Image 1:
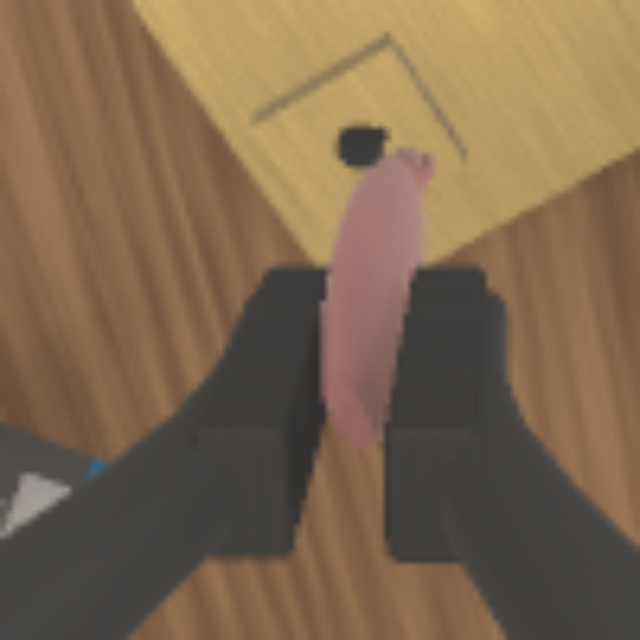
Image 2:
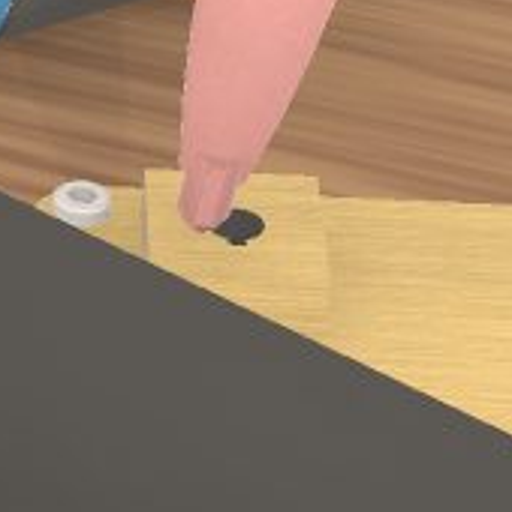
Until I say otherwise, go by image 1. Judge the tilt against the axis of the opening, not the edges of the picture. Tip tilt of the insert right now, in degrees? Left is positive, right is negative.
-4°
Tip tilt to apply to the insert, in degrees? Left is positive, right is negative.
+4°
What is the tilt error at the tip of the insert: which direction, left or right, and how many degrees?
Right, 4°
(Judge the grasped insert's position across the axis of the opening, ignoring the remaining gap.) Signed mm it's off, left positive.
-6 mm
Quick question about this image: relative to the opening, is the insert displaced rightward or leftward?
It's displaced rightward.
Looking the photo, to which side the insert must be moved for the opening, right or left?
Left
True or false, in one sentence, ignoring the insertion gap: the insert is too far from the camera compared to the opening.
True, it is too far from the camera.
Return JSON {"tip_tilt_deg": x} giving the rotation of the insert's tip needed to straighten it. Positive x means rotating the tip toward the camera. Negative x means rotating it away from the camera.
{"tip_tilt_deg": 8}
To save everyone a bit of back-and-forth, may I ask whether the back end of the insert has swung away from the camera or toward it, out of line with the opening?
Toward
